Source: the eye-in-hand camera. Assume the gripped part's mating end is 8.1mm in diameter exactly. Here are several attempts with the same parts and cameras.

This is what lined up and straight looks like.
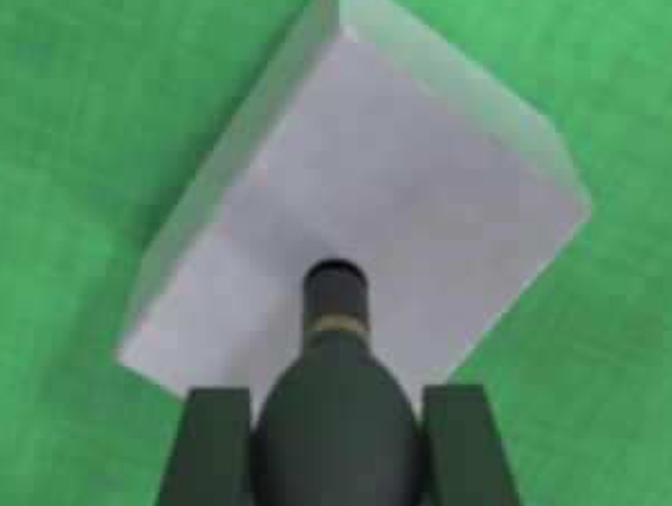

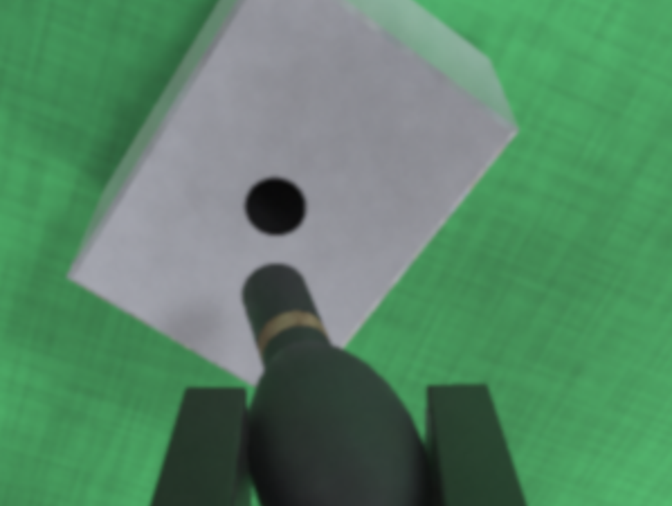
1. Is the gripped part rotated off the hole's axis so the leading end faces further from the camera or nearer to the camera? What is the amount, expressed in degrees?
nearer, 1°

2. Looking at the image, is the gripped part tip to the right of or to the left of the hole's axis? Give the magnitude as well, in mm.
right, 0.7 mm

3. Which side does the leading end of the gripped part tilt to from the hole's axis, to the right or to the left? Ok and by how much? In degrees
left, 13°
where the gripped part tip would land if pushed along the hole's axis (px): [278, 233]
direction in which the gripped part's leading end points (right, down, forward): [-0.22, -0.60, 0.77]

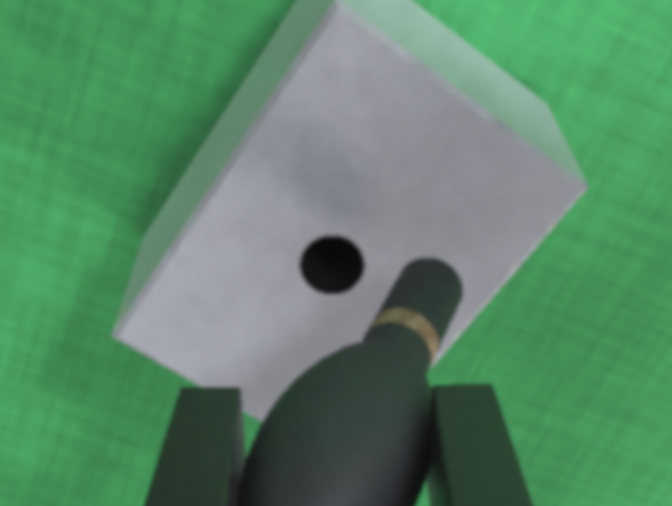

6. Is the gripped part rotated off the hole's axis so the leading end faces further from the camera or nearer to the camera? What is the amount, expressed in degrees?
nearer, 3°

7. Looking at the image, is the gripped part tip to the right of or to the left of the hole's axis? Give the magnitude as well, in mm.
right, 11.9 mm

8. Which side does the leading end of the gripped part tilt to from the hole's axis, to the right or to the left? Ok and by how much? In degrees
right, 19°
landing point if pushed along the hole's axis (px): [426, 257]
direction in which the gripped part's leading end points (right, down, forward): [0.32, -0.61, 0.72]

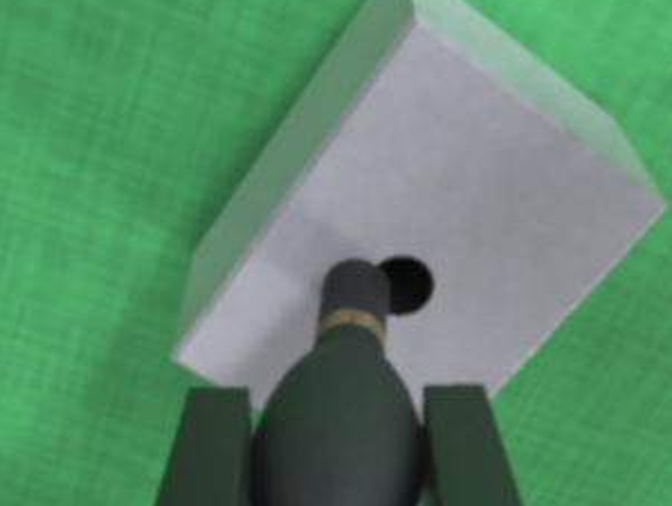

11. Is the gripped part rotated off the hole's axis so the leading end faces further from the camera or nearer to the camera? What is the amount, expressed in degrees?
nearer, 2°

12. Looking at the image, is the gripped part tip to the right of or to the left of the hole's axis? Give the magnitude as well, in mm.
left, 5.5 mm

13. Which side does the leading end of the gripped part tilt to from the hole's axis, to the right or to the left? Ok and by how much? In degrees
right, 4°
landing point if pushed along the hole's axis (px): [355, 285]
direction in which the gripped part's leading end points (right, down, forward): [0.06, -0.62, 0.78]

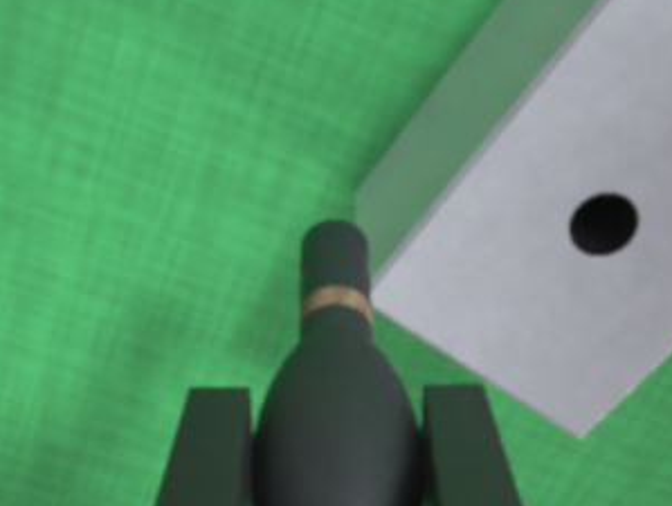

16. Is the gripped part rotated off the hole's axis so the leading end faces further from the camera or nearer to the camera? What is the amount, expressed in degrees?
nearer, 12°

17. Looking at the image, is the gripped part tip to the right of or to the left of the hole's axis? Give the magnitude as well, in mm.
left, 31.3 mm

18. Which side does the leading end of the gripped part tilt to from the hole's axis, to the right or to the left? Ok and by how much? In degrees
right, 2°
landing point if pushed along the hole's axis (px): [334, 237]
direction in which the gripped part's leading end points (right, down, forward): [-0.01, -0.76, 0.65]

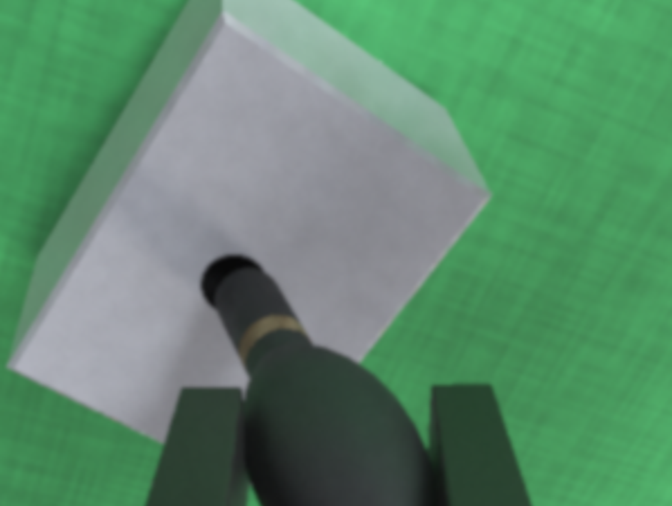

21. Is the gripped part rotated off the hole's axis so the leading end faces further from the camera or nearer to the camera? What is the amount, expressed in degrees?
nearer, 1°

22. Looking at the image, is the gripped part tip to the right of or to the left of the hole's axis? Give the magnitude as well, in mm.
right, 1.4 mm

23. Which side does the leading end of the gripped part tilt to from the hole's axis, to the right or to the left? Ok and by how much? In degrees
left, 13°
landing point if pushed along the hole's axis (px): [246, 289]
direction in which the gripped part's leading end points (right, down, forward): [-0.31, -0.57, 0.76]

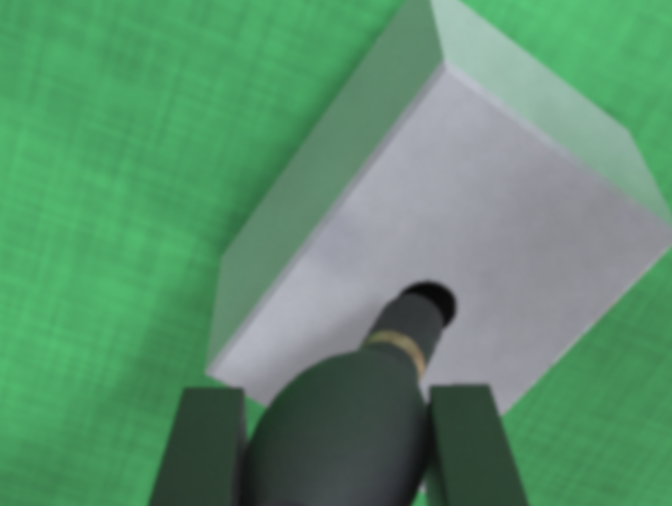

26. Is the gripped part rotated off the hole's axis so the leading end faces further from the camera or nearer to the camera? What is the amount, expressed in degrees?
further, 12°

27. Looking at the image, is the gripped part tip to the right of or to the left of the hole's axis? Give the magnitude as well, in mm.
left, 2.0 mm

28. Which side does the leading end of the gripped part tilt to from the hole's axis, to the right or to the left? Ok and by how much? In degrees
right, 14°
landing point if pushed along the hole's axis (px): [408, 298]
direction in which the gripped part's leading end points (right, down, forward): [0.26, -0.48, 0.84]

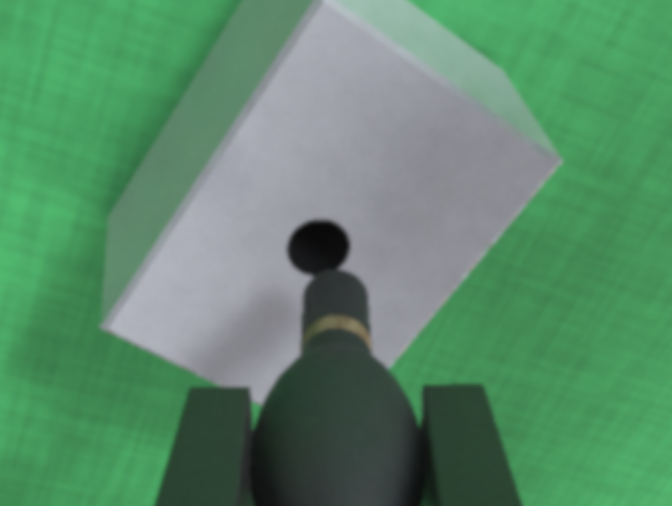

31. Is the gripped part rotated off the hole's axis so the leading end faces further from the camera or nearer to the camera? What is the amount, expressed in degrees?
further, 5°

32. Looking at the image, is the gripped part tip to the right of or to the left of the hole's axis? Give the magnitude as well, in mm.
right, 0.6 mm

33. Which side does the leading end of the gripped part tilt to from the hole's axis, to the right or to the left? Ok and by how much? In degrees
right, 6°
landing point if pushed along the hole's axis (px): [325, 255]
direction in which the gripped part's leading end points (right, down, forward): [-0.01, -0.58, 0.81]
